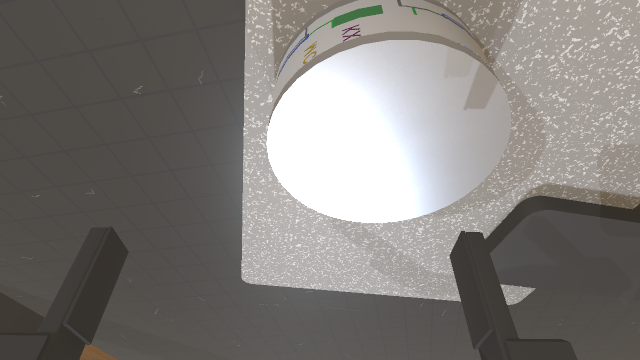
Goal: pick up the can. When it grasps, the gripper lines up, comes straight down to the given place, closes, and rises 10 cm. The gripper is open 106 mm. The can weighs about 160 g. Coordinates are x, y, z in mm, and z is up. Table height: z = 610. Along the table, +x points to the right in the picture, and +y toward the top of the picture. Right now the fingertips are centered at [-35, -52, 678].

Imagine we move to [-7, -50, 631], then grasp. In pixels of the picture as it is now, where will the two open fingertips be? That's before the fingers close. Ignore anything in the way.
[235, 137] and [501, 140]

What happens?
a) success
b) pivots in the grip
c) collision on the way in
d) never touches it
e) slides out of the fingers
a
